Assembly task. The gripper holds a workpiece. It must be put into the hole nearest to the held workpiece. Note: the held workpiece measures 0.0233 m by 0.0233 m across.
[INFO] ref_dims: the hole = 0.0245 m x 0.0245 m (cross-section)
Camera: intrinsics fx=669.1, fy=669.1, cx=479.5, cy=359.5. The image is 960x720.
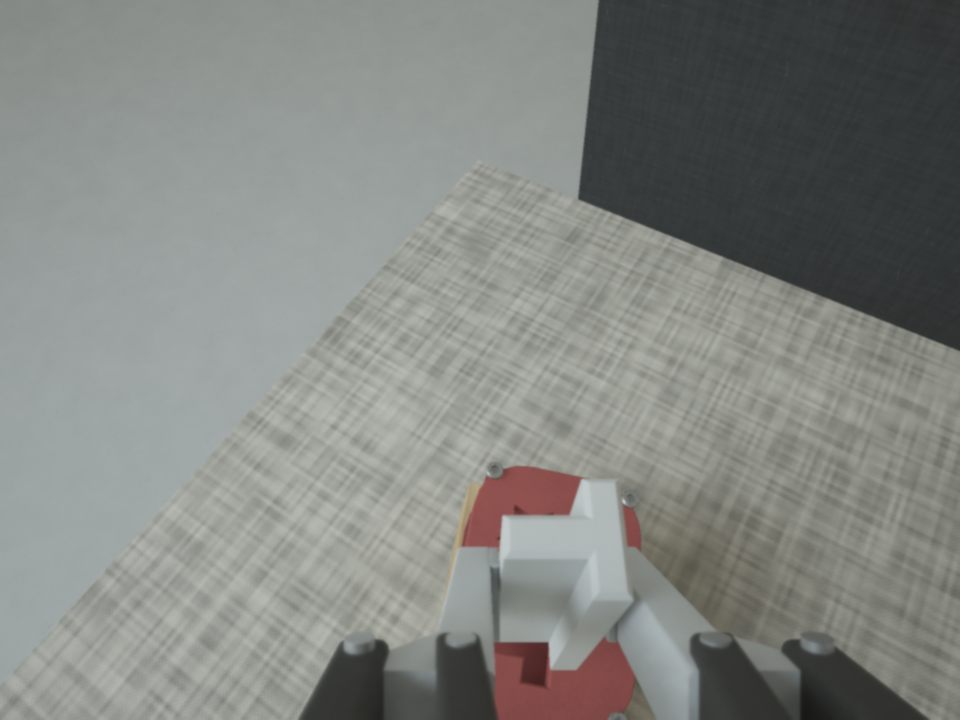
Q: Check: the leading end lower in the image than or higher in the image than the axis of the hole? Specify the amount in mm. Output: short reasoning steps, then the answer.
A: Leading end at [533, 627], hole at [516, 639]
Gap along the axis ≈ 29.6 mm
Pushed straight in, it lands at [516, 642]
Its miss has a component of 3.2 px down in the image
Scale that way ≈ 3.19 px/mm
Offset = 3.2 / 3.19 = 1.0 mm
=> lower, 1.0 mm

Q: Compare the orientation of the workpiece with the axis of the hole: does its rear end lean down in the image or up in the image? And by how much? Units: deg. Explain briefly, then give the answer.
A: Leading end at [533, 627]
50 mm back along its center line: [548, 585]
If it were straight, that would be at [575, 591]
The difference has a component of 5.1 px up in the image
At about 4.39 px/mm, that's 5.1 / 4.39 = 1.2 mm
Its rear end leans asin(1.2 / 50) = 1° that way, so its leading end points down in the image
=> up, 1°

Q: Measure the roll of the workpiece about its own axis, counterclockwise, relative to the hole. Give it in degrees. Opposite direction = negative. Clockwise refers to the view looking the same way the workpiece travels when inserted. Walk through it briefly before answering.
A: Across its leading end, its midline runs from [498, 627] to [568, 627]
Matched to the hole, that would run from [499, 621] to [568, 634]
So it's rolled about 10° counterclockwise
=> +10
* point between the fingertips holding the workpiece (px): [547, 582]
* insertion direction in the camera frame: [-0.13, 0.51, 0.85]
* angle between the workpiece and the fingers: 32°
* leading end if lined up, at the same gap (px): [533, 624]
